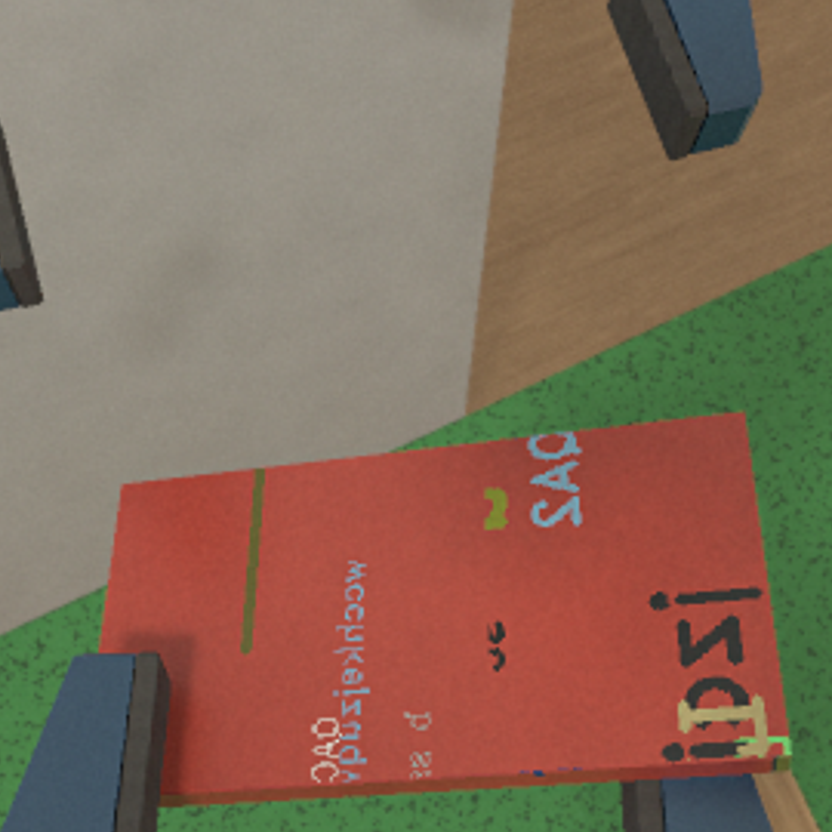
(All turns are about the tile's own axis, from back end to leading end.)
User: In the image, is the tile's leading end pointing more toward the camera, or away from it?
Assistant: Away

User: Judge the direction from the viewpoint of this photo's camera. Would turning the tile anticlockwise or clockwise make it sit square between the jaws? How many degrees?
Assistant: 14° clockwise

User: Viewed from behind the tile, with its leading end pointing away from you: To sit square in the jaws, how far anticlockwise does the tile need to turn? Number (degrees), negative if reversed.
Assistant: -14

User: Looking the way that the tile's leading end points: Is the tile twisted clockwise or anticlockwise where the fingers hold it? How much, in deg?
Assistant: 14° anticlockwise

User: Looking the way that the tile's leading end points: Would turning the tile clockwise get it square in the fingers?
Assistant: Yes
